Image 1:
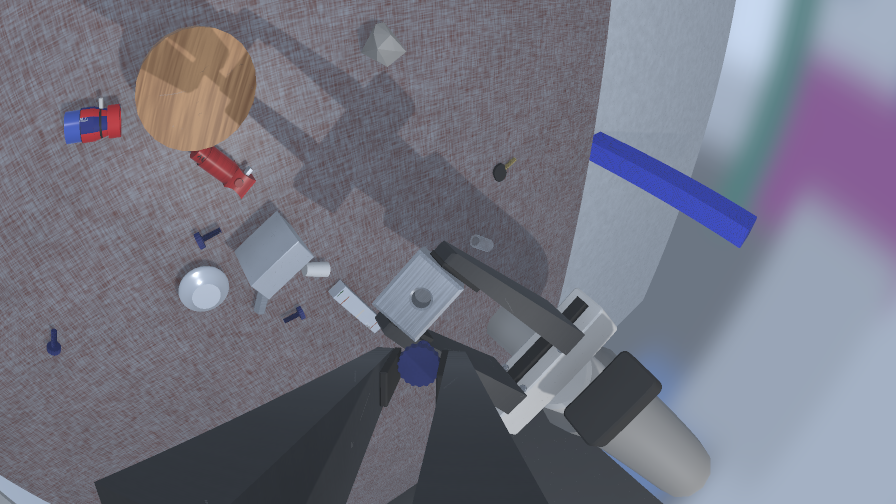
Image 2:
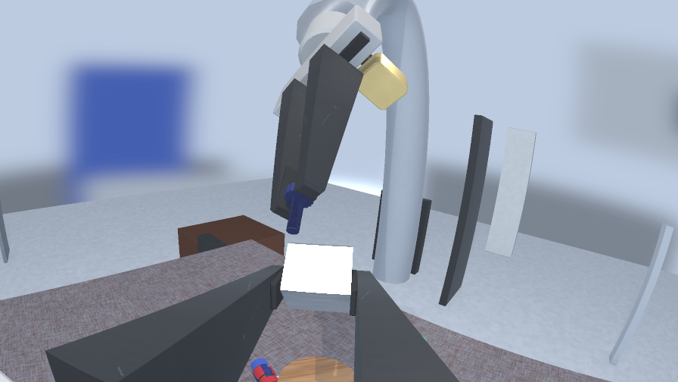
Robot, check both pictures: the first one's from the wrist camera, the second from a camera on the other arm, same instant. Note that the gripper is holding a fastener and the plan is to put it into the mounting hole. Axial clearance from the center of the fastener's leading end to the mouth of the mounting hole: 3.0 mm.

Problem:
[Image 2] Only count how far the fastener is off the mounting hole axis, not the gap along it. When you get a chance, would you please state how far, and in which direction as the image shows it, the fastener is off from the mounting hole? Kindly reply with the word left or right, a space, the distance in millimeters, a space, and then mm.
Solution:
left 15.1 mm

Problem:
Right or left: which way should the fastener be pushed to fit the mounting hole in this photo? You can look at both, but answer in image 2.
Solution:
It should be pushed to the right.

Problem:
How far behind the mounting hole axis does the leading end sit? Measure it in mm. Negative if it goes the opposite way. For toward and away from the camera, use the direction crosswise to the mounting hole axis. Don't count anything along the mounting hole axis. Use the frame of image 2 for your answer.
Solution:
-10.6
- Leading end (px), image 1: (423, 347)
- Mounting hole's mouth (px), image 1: (421, 299)
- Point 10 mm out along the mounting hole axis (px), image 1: (418, 304)
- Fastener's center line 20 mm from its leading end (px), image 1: (419, 364)
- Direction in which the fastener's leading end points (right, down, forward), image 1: [0.01, -0.06, 1.00]
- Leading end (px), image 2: (292, 231)
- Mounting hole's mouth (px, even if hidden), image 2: (323, 253)
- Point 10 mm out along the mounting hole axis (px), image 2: (325, 235)
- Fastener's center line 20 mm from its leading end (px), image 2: (299, 195)
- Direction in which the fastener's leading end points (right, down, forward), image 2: [-0.08, 0.77, -0.63]
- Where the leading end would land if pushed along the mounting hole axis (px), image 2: (291, 237)
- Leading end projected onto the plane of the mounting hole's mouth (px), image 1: (424, 345)
